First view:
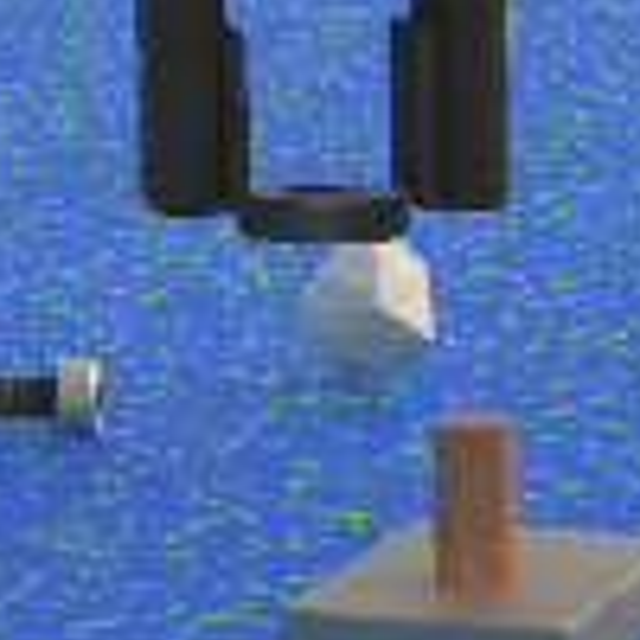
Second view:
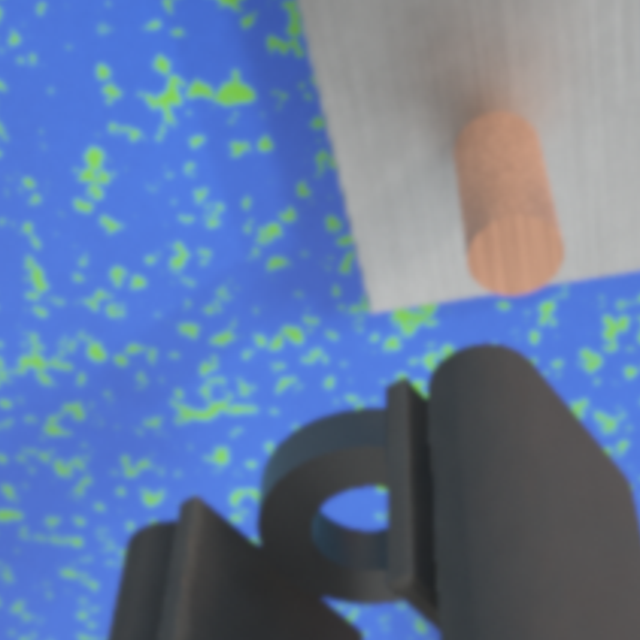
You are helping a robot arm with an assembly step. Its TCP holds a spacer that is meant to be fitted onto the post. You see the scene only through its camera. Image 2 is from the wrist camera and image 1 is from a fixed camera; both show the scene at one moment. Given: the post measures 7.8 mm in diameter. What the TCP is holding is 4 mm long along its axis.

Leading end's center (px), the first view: (321, 234)
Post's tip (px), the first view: (472, 419)
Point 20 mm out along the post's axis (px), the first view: (469, 214)
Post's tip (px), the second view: (515, 256)
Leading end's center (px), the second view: (371, 489)
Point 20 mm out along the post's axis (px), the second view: (546, 429)
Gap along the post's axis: 18.2 mm
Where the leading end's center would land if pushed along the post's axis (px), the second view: (367, 333)
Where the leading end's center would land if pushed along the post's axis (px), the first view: (324, 421)
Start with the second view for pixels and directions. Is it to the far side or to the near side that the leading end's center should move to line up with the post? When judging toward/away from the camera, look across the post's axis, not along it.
Near side
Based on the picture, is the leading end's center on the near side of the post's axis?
No
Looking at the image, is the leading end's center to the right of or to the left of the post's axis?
Left
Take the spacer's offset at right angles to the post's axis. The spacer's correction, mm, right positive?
12.8 mm
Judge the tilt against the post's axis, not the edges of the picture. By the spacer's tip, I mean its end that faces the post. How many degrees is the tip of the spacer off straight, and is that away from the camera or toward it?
2°, away from the camera
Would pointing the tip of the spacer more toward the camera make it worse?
No
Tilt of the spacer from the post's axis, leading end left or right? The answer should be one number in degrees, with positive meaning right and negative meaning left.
0
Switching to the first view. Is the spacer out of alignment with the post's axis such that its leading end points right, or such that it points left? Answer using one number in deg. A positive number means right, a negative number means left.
-1
